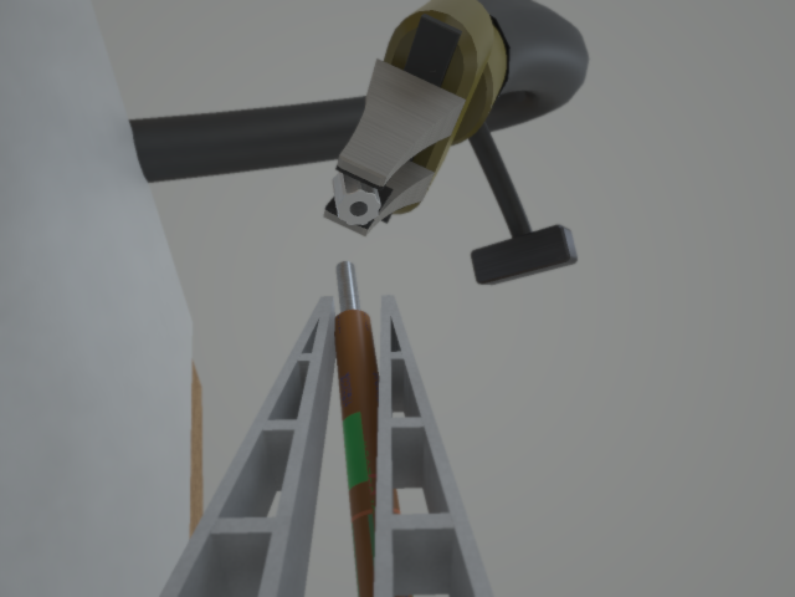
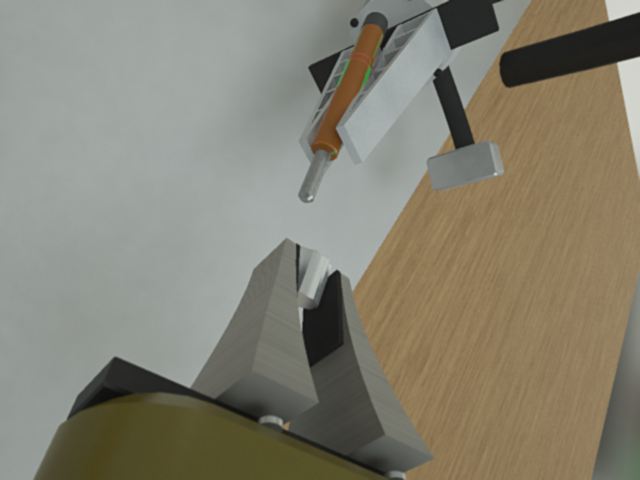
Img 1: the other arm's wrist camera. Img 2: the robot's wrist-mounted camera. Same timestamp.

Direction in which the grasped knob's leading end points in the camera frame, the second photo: [0.31, -0.84, 0.45]
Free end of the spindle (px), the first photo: [344, 265]
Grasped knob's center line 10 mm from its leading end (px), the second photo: [299, 284]
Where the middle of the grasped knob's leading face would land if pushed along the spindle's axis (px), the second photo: [328, 207]
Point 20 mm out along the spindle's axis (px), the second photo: [285, 246]
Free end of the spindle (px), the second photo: [304, 200]
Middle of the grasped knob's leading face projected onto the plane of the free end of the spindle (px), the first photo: [365, 250]
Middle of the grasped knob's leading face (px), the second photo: [309, 258]
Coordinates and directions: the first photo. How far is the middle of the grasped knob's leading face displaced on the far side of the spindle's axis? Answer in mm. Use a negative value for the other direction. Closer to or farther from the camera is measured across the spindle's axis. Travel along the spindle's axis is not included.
-5.1
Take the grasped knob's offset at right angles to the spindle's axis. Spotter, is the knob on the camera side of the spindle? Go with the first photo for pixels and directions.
Yes
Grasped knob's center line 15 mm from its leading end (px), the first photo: [353, 182]
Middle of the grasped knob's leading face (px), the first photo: [358, 208]
